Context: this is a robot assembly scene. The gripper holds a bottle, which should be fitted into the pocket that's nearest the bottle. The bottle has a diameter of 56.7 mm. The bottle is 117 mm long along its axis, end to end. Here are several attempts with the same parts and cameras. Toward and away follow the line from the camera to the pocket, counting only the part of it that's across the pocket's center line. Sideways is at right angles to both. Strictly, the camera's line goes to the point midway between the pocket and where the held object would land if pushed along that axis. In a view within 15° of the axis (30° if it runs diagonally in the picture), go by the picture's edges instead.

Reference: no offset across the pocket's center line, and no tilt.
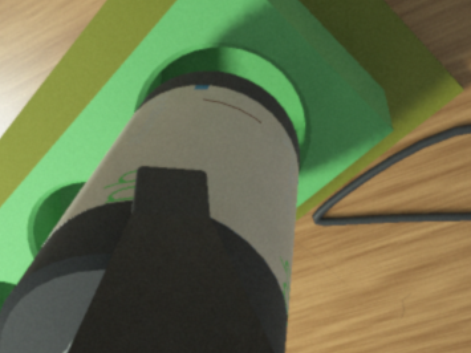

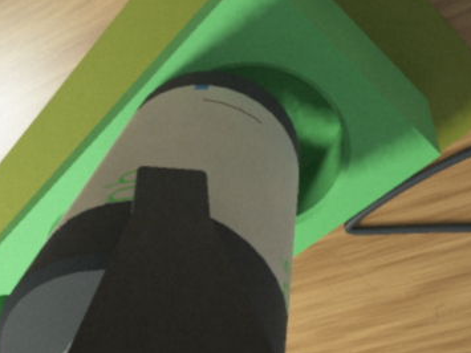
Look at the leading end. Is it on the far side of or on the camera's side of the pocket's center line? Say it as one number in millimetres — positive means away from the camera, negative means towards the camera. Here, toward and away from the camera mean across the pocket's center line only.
2
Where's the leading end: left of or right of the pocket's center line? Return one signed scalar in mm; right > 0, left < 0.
-12
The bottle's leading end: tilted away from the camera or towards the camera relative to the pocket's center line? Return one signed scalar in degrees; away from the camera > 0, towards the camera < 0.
5
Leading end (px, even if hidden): (212, 154)

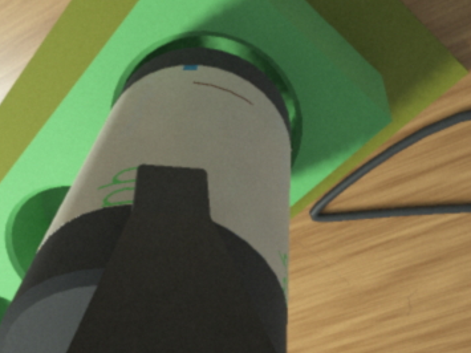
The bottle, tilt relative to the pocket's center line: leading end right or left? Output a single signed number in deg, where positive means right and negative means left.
-3
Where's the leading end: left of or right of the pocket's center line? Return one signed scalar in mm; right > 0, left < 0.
0
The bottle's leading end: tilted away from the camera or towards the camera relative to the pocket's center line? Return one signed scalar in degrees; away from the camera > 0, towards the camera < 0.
-3
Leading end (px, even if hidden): (201, 131)

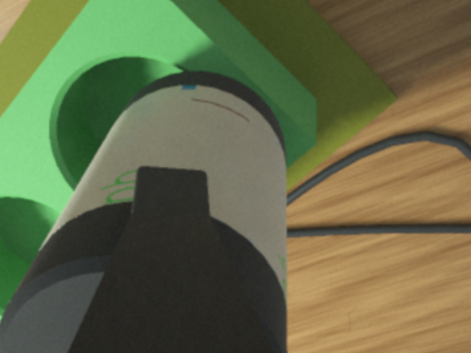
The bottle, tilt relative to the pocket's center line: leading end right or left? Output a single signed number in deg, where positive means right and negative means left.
-2
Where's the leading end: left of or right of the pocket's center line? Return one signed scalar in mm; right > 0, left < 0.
19
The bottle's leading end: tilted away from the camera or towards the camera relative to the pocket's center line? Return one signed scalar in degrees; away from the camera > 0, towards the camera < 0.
1
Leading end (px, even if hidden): (198, 153)

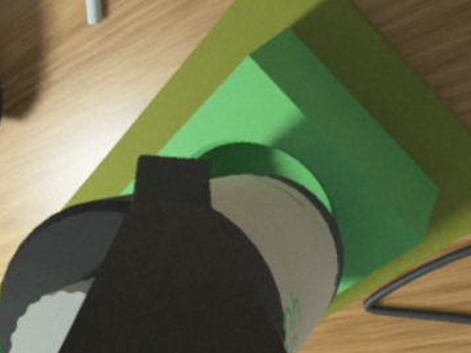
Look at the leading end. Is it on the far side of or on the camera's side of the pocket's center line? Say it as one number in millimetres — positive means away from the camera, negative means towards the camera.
1
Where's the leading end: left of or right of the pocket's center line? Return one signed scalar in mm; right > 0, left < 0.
10
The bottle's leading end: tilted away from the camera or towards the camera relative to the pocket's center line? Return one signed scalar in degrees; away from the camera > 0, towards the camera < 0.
19
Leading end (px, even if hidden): (260, 255)

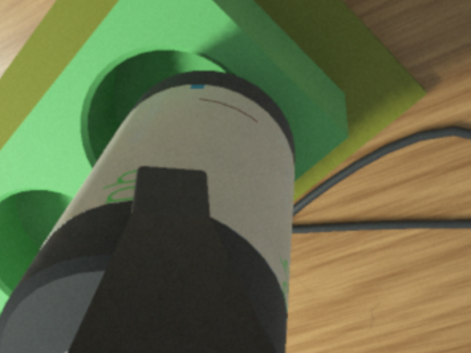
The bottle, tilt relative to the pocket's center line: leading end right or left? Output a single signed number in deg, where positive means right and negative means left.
-1
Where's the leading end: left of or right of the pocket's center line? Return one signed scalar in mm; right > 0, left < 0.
13
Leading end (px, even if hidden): (207, 153)

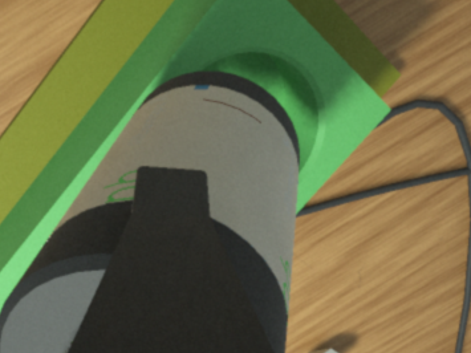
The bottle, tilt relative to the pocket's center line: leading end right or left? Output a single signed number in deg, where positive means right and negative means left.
25
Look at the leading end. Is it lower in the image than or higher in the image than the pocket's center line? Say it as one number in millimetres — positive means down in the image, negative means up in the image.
-2
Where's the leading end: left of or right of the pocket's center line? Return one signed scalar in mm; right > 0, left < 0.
-19
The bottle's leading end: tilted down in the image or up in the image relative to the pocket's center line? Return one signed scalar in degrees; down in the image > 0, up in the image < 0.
-4
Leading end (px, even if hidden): (212, 154)

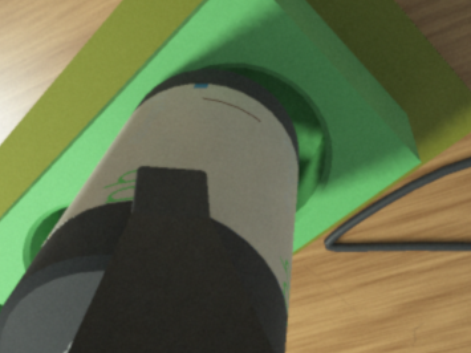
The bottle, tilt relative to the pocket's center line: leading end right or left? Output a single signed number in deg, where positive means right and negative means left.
0
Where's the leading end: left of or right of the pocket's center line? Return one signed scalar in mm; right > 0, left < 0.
-8
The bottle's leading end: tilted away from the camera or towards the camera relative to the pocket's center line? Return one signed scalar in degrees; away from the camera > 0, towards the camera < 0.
0
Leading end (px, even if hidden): (211, 152)
